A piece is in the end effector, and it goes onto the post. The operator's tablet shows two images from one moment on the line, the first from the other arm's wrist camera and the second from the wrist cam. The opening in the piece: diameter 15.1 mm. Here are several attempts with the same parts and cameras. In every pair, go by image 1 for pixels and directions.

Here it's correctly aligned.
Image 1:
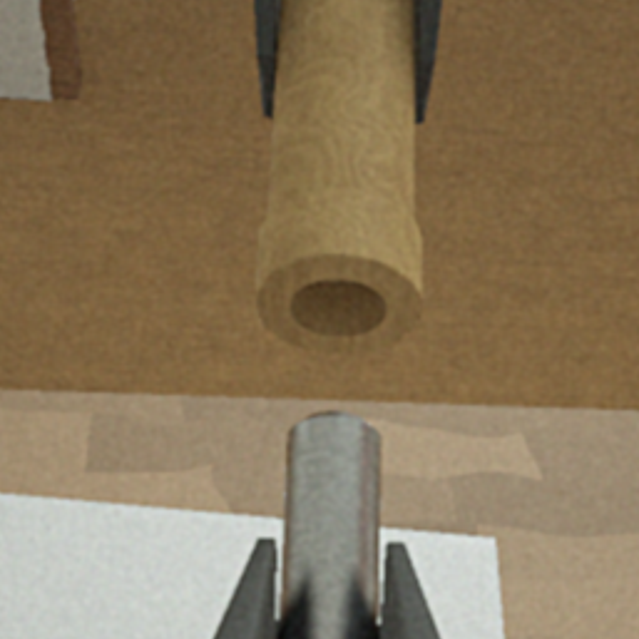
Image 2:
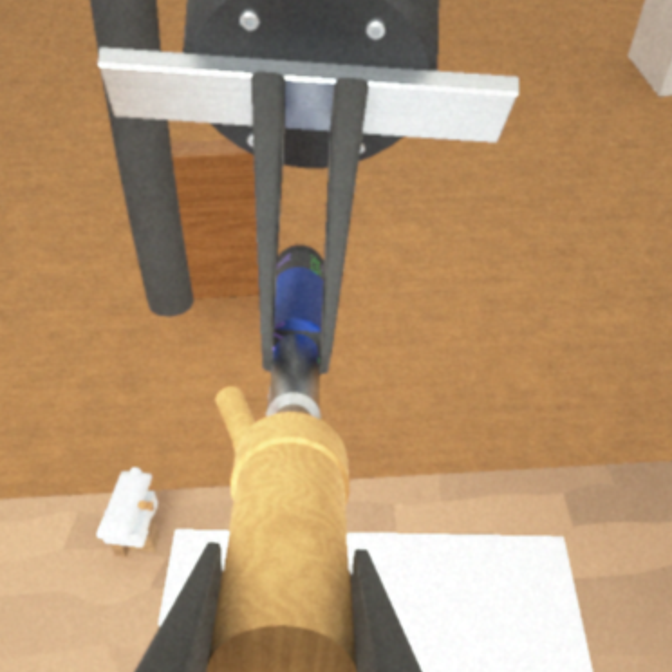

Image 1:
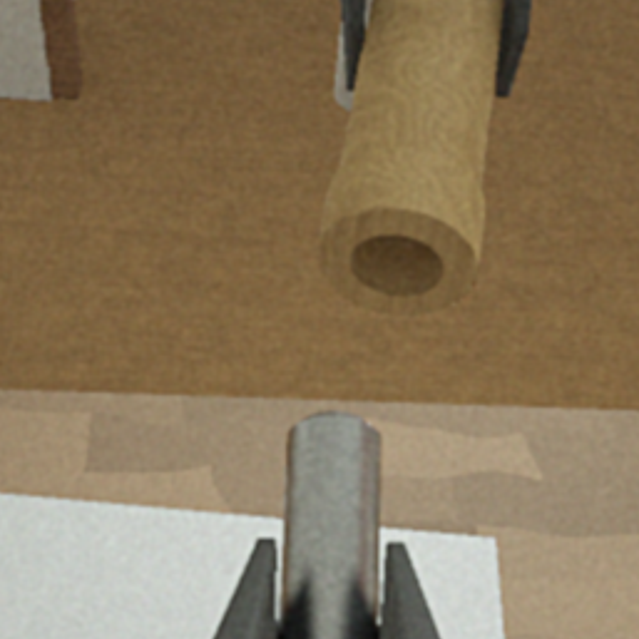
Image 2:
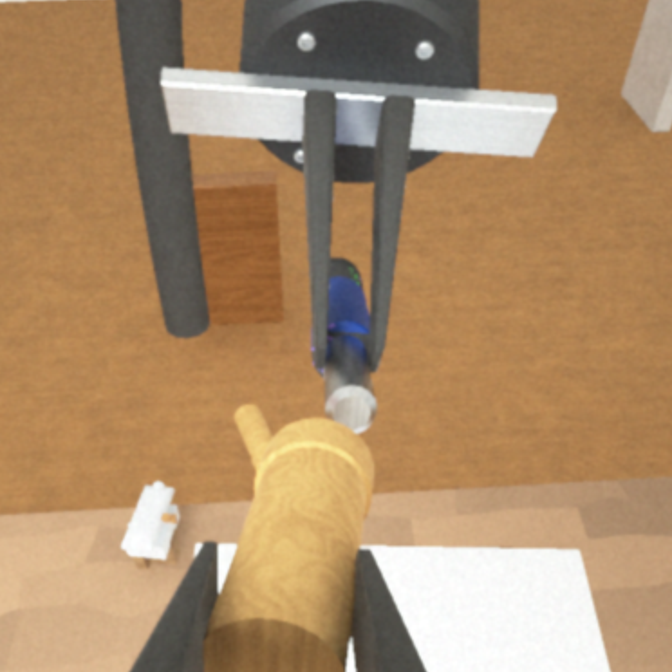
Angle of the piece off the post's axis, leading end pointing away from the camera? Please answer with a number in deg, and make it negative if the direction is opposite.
-1

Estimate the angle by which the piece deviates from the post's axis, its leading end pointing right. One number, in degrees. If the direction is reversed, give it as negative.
-7

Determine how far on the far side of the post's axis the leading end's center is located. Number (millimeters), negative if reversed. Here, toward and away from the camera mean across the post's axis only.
2

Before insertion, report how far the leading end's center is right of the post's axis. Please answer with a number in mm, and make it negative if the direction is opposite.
9

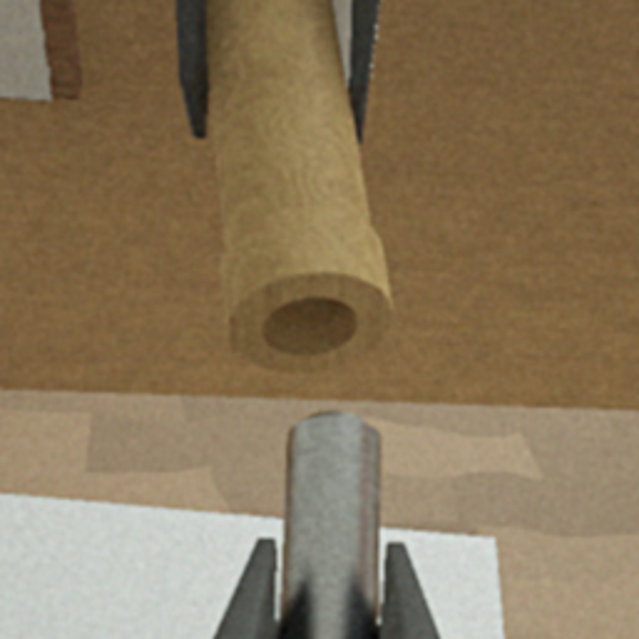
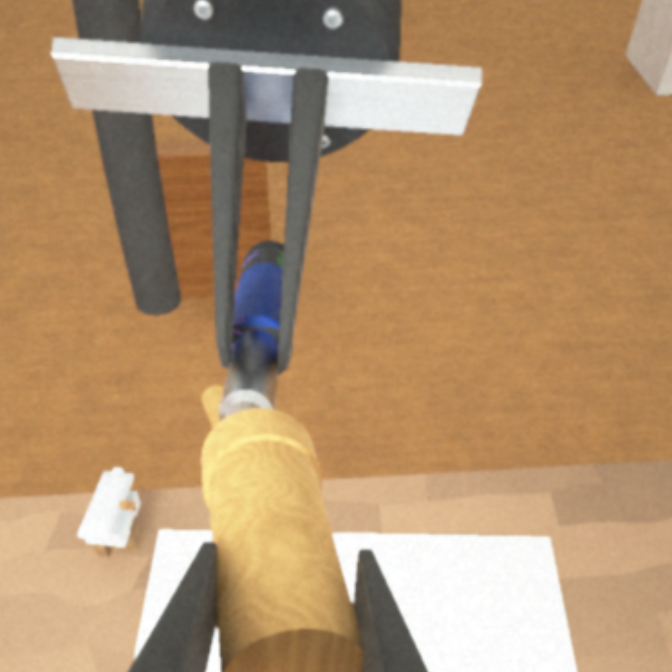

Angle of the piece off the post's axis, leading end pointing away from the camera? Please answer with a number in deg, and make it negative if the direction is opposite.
-1

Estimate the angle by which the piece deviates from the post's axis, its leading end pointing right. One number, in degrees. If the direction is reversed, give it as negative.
9

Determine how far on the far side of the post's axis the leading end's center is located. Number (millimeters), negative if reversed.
1

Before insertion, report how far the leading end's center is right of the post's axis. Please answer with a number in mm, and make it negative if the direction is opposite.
-4

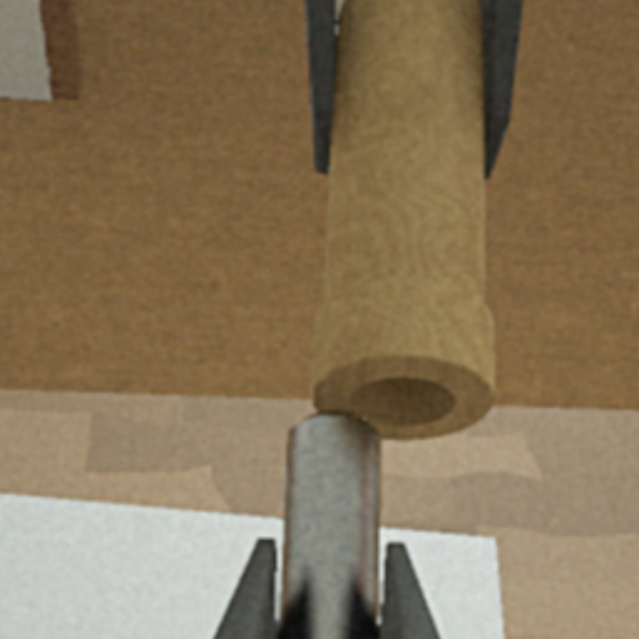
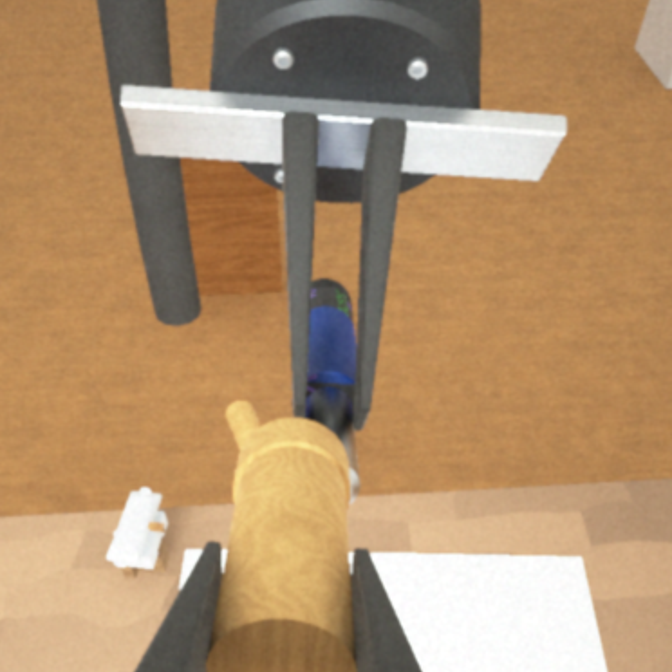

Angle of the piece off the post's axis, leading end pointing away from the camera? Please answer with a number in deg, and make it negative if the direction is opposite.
3

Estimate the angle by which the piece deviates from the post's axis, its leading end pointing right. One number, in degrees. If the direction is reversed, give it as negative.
-1

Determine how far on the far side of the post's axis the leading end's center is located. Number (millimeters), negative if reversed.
-6

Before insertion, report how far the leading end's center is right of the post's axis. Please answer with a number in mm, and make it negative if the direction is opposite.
10

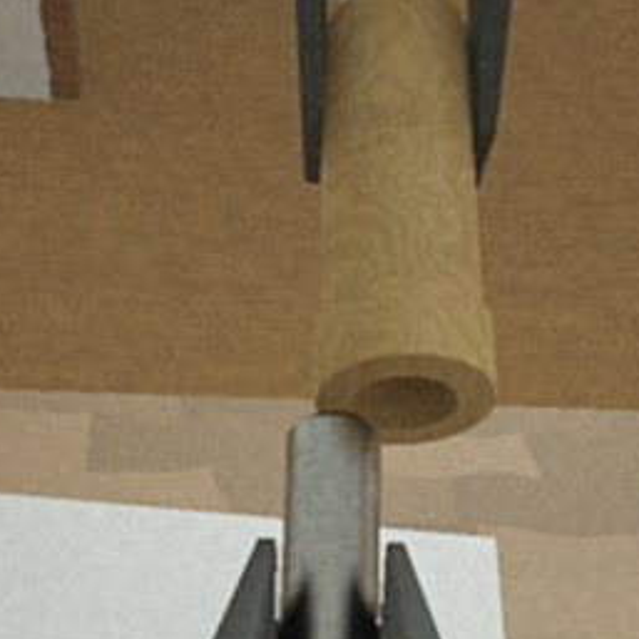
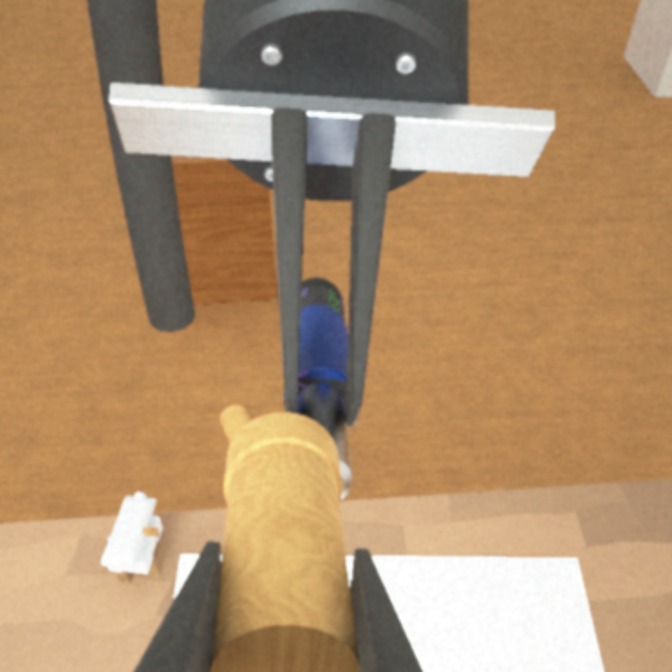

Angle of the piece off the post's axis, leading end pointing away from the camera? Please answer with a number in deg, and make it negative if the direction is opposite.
0

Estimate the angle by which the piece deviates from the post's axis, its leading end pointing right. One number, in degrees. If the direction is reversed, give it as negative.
2

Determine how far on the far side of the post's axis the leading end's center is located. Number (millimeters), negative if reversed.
-6

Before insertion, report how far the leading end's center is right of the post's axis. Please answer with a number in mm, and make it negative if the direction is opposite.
10
